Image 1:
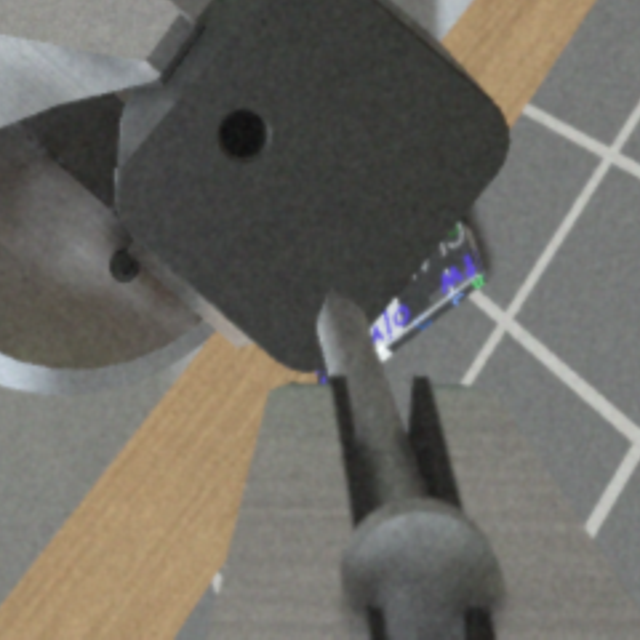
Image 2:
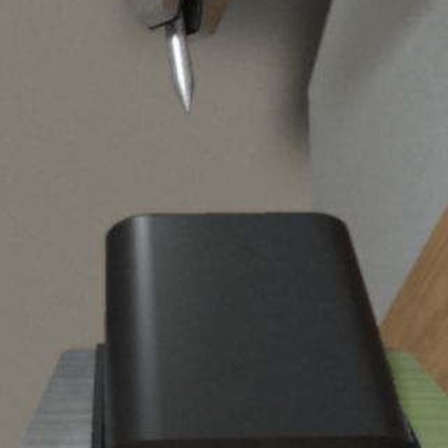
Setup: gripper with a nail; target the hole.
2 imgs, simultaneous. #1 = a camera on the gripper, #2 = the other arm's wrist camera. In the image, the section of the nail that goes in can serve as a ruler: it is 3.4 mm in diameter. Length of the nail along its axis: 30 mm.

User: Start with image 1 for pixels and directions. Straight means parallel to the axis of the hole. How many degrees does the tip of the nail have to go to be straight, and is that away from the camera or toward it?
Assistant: 2°, toward the camera
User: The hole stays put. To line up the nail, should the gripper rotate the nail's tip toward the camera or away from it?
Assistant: Rotate the tip 2° toward the camera.
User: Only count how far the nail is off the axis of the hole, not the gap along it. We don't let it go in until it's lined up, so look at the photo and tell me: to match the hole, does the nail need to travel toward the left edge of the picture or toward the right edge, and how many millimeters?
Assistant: Toward the left edge, 4 mm
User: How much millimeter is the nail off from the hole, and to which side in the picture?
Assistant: 4 mm to the right
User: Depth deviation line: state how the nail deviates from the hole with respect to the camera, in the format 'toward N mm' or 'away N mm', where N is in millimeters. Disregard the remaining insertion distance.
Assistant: away 4 mm
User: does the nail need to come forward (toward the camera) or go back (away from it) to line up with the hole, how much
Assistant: forward, 4 mm
